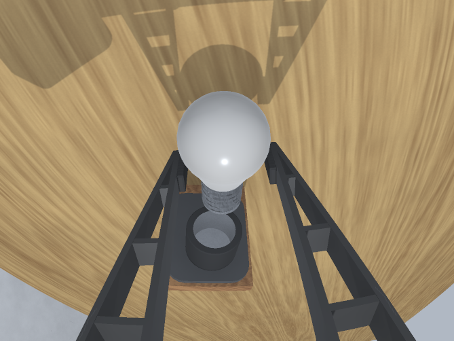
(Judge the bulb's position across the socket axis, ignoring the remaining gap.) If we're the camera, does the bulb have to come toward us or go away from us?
toward us

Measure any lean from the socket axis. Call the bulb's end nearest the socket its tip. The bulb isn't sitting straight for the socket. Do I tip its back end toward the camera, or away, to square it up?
Toward

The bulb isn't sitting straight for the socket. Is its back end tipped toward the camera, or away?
Away

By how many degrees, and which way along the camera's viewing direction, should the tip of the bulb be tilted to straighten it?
2° away from the camera

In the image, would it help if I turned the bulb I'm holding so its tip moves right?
No

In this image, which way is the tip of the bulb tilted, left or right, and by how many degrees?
Right, 5 degrees
